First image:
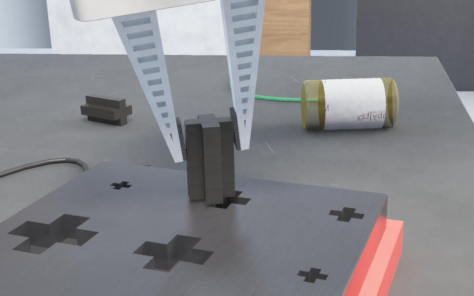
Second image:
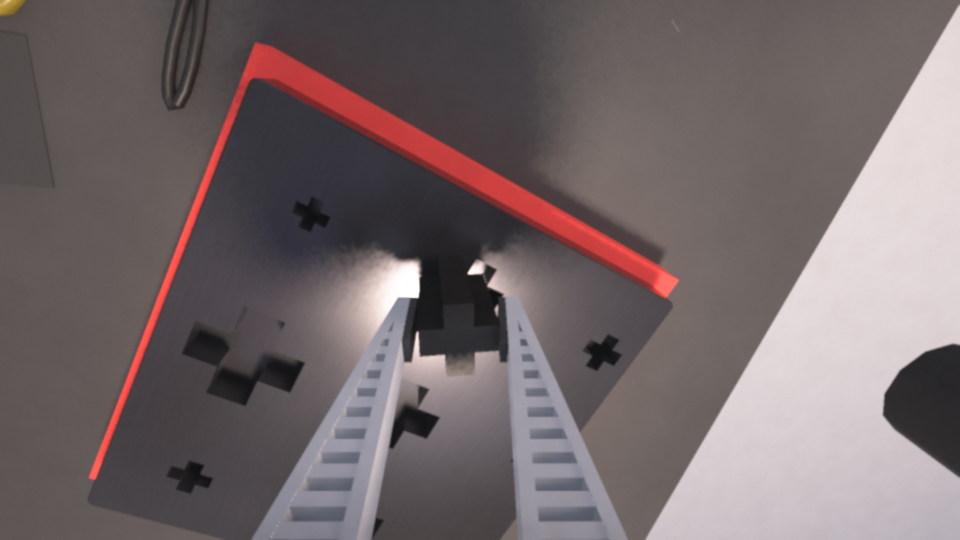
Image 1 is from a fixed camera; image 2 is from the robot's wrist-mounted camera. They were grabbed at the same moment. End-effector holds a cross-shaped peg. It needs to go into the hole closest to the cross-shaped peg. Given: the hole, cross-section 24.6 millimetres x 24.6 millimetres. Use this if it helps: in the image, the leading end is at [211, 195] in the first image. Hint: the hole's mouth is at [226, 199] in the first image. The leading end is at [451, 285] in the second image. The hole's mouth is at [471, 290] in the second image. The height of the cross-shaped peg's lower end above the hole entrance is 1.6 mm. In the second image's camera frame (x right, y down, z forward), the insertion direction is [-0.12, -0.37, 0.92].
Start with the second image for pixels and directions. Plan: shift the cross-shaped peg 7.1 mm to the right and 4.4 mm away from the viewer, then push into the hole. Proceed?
No. Turn the cross-shaped peg 31 degrees clockwise, as seen from its back end. Then make that move, and guide it straight in.
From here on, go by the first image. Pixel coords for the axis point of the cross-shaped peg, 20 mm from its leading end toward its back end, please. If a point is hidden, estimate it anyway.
[210, 159]
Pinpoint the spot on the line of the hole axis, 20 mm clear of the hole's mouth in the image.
[225, 163]
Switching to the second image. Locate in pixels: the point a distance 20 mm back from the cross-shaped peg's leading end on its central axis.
[454, 309]
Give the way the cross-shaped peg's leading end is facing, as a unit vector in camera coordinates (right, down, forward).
[-0.12, -0.37, 0.92]
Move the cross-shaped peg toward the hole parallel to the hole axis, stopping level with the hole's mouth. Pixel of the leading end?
[451, 284]
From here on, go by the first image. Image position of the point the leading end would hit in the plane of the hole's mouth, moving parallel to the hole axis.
[211, 197]
